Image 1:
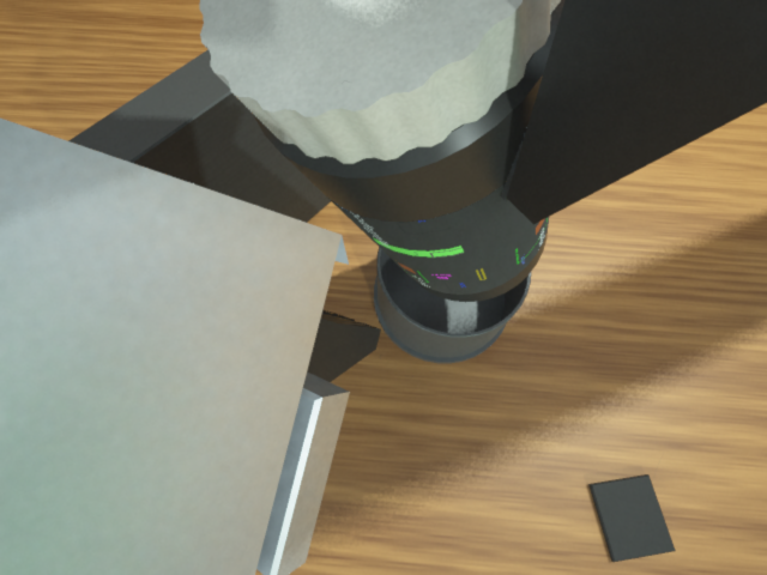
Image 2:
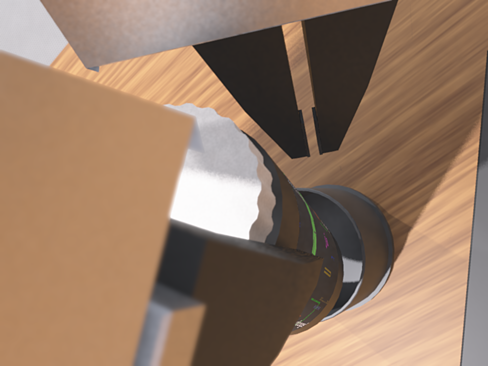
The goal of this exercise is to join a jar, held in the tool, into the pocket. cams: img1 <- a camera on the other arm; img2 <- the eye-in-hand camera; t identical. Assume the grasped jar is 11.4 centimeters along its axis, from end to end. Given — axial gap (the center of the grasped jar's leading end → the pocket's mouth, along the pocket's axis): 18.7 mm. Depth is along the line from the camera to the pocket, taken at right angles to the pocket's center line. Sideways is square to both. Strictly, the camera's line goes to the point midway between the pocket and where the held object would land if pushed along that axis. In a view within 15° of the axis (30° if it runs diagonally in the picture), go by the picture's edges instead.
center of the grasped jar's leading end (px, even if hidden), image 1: (469, 231)
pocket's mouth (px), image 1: (454, 262)
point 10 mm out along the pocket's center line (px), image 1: (458, 251)
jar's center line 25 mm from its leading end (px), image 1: (459, 205)
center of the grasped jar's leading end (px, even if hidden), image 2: (281, 271)
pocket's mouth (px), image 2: (299, 255)
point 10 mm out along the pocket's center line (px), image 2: (290, 257)
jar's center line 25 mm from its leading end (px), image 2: (265, 261)
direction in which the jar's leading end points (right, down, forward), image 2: [0.34, 0.32, 0.88]
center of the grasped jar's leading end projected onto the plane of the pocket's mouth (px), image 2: (299, 266)
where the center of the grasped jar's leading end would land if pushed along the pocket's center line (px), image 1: (460, 253)
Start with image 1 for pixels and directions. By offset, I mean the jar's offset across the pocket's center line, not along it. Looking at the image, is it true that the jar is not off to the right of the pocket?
No
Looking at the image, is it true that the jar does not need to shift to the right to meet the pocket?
Yes
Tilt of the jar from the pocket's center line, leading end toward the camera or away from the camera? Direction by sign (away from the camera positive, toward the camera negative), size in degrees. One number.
15
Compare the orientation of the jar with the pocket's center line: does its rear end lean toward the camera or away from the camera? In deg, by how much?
15 degrees toward
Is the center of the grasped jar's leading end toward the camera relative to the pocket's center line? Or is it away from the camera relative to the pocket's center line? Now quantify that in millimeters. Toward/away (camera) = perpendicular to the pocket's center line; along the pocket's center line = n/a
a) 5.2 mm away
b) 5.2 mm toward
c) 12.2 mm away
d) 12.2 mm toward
a
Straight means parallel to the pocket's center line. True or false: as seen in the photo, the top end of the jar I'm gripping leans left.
True
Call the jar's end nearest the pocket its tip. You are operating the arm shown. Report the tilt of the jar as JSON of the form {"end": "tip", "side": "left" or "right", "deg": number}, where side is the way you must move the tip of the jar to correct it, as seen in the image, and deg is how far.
{"end": "tip", "side": "left", "deg": 15}
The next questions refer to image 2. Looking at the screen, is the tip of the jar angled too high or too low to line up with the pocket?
Too low
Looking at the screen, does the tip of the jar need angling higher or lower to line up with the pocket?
Higher
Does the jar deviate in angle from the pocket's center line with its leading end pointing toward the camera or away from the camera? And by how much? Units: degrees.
16 degrees away
